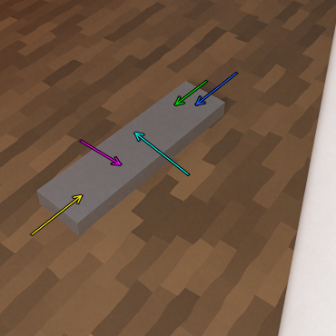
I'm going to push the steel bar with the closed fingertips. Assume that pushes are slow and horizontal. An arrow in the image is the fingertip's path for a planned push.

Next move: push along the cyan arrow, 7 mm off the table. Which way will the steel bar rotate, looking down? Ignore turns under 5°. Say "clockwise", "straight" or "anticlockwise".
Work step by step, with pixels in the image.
The push goes from (188, 174) to (135, 133).
In the image, it goes mostly left.
The center of mass is at (138, 149).
The push's line passes above the center of mass.
Pushing left, above the center of mass, turns it counterclockwise.
Answer: anticlockwise
